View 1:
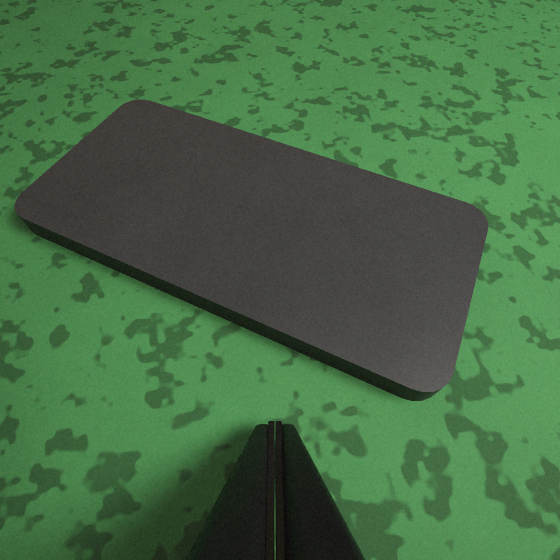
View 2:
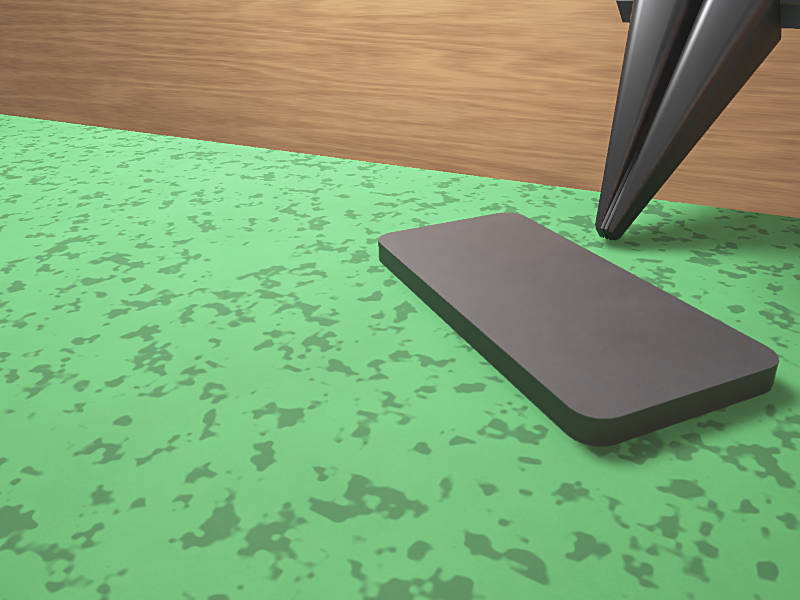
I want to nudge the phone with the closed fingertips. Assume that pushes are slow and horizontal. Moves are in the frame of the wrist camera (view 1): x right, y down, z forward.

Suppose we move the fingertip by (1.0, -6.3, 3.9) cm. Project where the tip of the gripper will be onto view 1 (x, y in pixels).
(303, 219)

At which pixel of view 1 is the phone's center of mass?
(250, 218)

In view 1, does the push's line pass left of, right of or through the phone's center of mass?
Right of it

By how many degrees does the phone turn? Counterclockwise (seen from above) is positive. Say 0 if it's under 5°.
24
